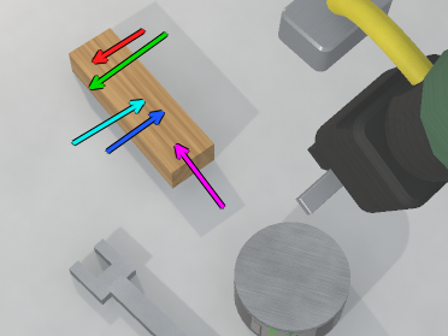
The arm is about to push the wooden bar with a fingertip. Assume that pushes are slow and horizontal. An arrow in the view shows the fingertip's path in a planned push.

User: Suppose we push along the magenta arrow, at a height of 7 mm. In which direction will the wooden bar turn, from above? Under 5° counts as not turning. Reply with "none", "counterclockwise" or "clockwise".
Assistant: none
